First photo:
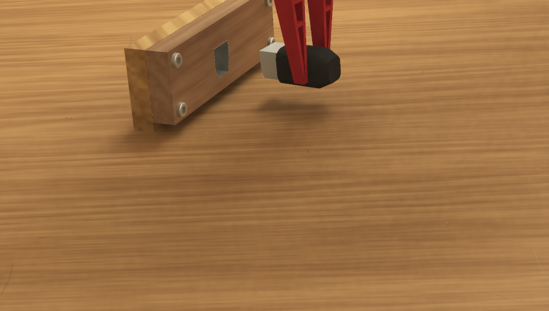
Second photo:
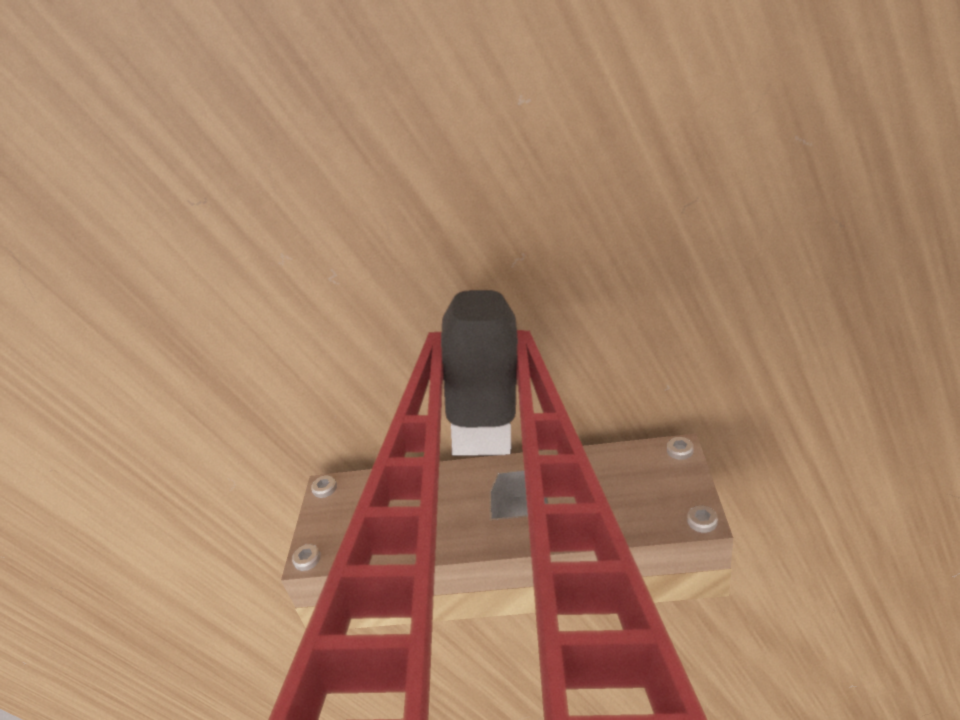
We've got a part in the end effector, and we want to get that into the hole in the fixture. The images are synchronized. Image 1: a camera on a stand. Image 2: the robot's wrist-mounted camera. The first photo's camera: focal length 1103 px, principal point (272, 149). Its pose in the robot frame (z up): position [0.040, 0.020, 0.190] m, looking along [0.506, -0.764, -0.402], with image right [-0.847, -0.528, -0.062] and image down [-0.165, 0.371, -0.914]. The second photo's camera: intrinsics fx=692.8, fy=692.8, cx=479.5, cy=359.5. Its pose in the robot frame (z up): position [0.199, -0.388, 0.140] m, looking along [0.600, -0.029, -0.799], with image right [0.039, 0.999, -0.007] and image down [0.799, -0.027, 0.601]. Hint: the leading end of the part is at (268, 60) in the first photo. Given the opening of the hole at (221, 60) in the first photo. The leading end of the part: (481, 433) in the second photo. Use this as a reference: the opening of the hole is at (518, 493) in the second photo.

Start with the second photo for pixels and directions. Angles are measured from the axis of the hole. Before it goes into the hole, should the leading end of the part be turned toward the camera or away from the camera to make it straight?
toward
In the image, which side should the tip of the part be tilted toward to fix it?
Right
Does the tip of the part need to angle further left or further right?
Further right
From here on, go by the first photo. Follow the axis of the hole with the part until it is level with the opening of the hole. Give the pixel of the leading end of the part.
(227, 56)
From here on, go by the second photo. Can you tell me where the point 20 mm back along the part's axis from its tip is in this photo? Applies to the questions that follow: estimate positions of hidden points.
(479, 368)
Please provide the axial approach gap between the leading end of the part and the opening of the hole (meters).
0.021
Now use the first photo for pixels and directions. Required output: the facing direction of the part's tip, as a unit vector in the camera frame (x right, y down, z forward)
[-0.83, -0.16, 0.53]
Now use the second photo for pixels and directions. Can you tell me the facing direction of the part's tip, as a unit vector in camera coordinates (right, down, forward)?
[0.01, 0.79, 0.62]
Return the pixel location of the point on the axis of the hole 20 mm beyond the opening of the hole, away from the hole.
(507, 436)
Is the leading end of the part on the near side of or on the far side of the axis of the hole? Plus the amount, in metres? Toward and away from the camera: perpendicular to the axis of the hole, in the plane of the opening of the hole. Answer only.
0.001 m to the far side
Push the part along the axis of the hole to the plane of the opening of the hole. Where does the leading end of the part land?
(494, 494)
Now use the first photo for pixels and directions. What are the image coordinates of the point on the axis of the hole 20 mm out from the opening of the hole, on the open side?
(259, 63)
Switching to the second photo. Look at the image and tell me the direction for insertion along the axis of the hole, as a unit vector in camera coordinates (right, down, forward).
[0.16, 0.79, 0.59]
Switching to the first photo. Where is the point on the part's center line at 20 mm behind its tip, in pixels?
(303, 65)
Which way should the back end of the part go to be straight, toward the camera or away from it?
Away from the camera, by 8°.
